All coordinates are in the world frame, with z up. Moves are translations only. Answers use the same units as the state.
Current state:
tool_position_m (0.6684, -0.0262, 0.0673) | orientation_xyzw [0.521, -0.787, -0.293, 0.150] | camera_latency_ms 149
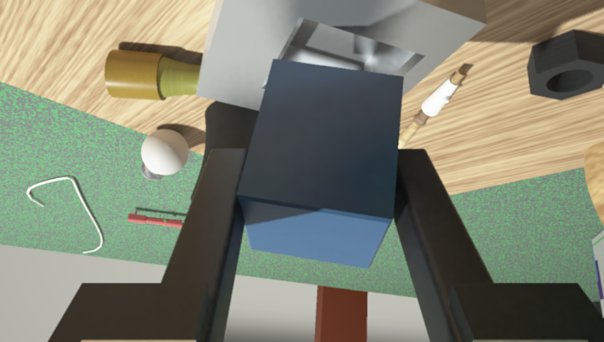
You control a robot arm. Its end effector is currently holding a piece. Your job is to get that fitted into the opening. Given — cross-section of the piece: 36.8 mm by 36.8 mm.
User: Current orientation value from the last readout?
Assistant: [0.521, -0.787, -0.293, 0.150]
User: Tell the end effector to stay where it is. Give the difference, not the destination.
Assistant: (0.0000, 0.0000, 0.0000)
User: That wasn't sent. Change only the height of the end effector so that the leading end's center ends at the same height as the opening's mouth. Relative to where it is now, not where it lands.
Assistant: (0.0000, 0.0000, -0.0159)
